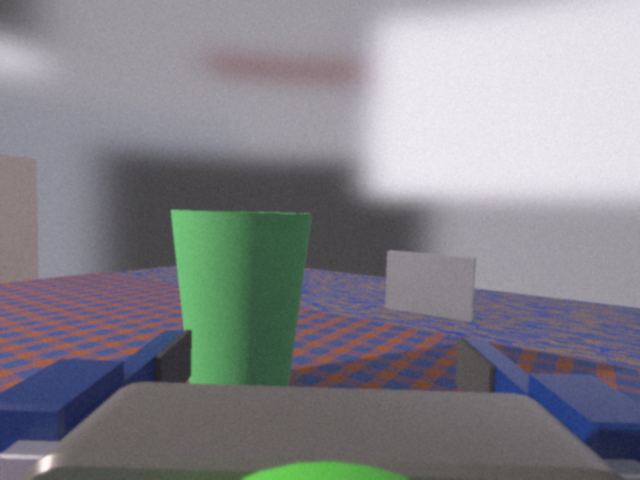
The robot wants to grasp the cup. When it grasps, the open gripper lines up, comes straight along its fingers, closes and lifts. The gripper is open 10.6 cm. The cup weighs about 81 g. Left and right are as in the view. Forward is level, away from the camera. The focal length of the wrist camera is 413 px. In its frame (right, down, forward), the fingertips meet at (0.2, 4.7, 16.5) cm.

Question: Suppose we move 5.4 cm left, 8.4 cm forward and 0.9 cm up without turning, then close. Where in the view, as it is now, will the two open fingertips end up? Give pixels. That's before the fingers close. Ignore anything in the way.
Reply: (145, 287) and (321, 293)

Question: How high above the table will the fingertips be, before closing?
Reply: 6.5 cm

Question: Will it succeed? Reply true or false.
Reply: true
